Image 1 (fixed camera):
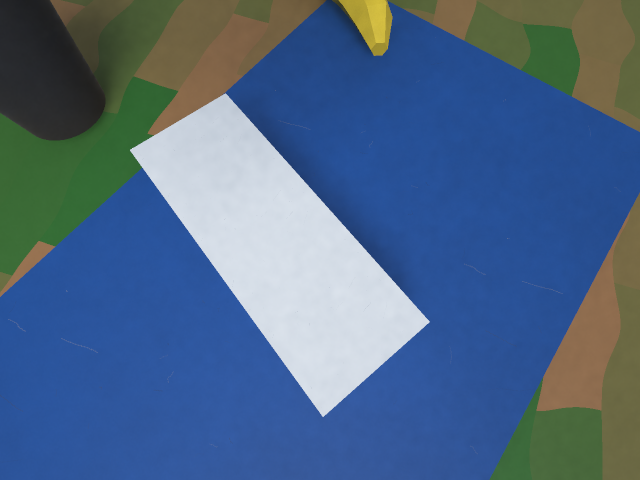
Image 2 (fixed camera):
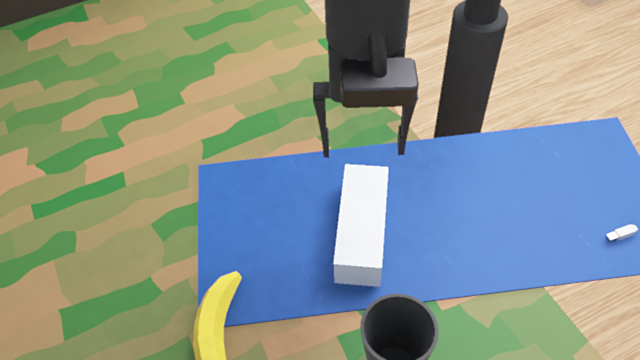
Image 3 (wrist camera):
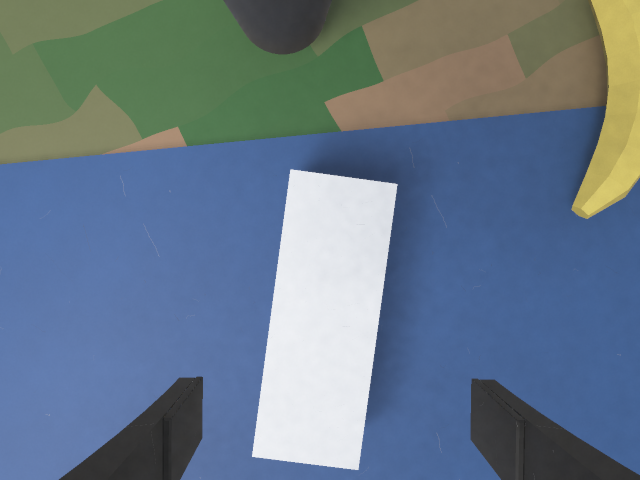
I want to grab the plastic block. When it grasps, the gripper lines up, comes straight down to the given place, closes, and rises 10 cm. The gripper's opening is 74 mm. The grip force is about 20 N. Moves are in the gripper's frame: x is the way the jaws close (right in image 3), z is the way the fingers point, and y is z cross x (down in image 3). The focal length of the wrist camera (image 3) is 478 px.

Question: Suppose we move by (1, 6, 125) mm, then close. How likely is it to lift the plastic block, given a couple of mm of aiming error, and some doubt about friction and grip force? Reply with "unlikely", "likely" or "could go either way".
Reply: likely

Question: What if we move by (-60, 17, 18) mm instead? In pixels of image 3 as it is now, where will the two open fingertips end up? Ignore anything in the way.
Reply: (21, 439) and (259, 441)

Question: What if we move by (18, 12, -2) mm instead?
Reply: (266, 453) and (535, 454)

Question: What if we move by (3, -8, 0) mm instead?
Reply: (215, 379) and (482, 380)
